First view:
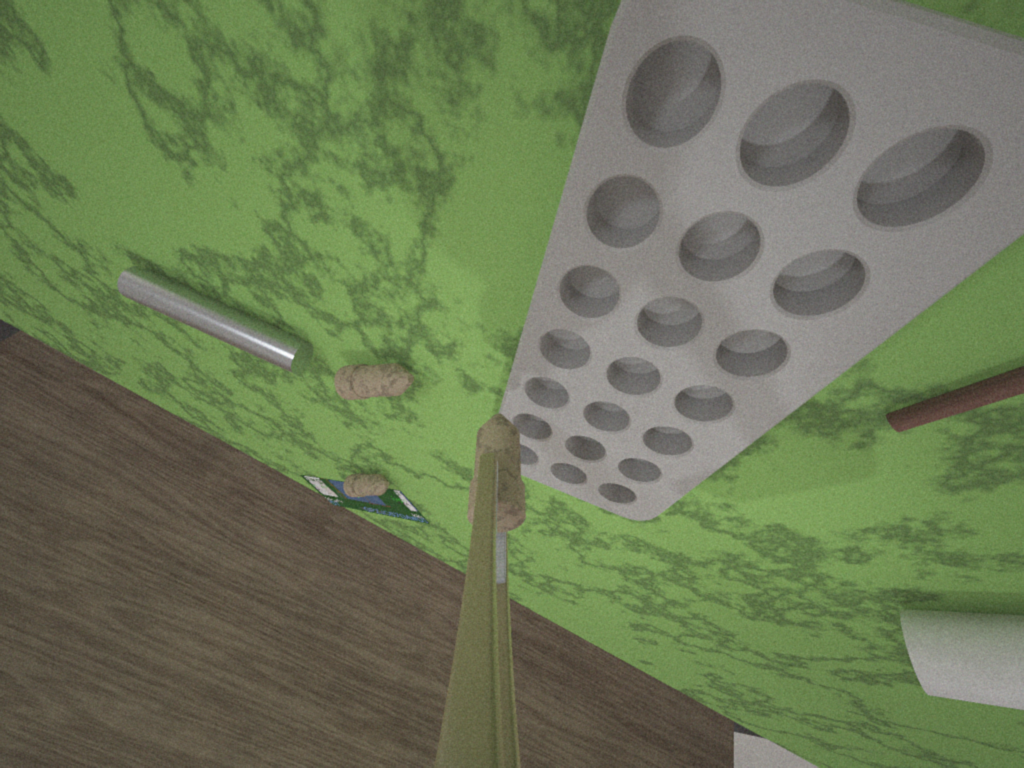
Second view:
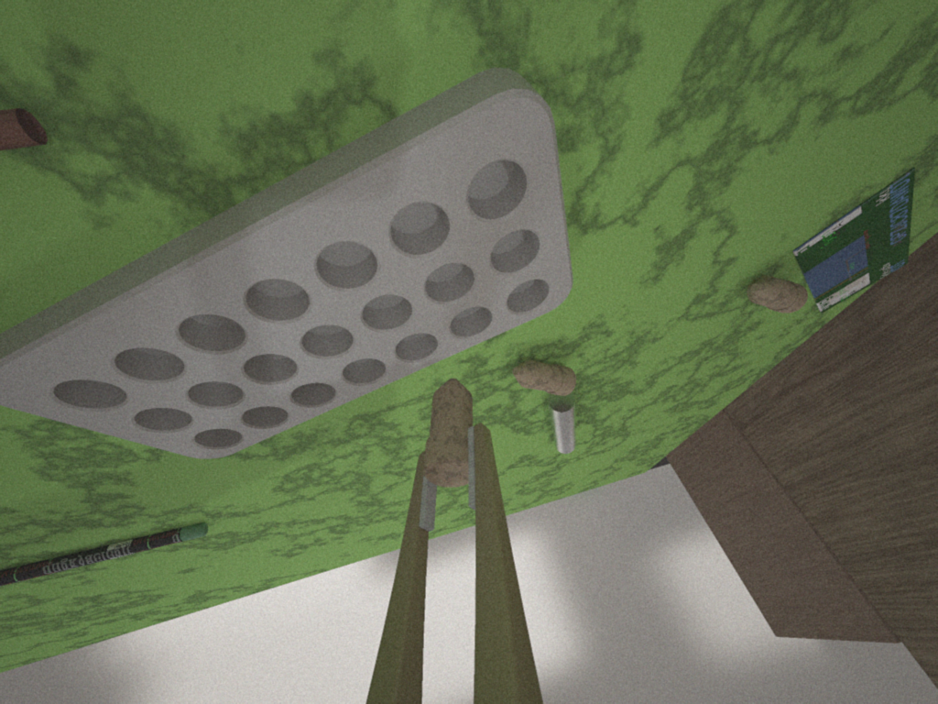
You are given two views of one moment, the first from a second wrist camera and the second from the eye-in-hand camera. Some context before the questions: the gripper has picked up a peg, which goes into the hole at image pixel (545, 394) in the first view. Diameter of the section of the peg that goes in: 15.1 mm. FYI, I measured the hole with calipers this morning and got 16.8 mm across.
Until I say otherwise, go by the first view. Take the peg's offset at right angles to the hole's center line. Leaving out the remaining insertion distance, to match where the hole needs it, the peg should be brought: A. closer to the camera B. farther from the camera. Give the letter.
A
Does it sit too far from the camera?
Yes.
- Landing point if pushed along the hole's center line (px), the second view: (445, 357)
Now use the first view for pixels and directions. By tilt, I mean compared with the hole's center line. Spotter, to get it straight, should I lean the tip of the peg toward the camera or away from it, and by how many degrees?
Toward the camera, 12°
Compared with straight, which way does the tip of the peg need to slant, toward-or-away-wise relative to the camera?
Toward the camera
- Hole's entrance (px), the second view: (417, 348)
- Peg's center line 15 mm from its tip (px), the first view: (498, 448)
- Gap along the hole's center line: 12.5 mm
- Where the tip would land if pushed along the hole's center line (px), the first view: (510, 393)
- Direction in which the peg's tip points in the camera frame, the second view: [0.00, -0.68, 0.74]
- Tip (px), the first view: (498, 417)
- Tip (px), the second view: (453, 381)
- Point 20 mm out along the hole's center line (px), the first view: (529, 436)
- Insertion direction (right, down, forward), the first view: [0.33, -0.72, 0.61]
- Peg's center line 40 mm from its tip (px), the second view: (450, 470)
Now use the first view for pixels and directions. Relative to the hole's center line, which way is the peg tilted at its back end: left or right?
Right
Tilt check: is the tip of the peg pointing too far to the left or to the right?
left
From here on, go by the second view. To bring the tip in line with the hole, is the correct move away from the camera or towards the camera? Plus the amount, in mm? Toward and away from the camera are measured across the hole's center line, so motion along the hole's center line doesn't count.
Towards, 10.8 mm
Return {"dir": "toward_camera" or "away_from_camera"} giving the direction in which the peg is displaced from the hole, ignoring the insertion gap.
{"dir": "away_from_camera"}
